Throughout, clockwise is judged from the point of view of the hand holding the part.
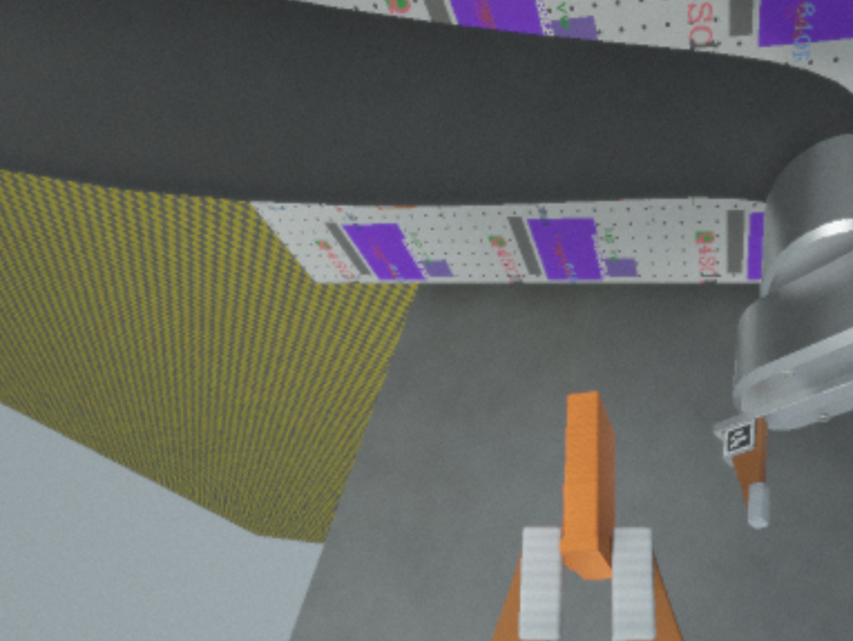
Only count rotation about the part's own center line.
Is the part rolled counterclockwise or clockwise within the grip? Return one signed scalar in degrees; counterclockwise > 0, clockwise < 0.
13
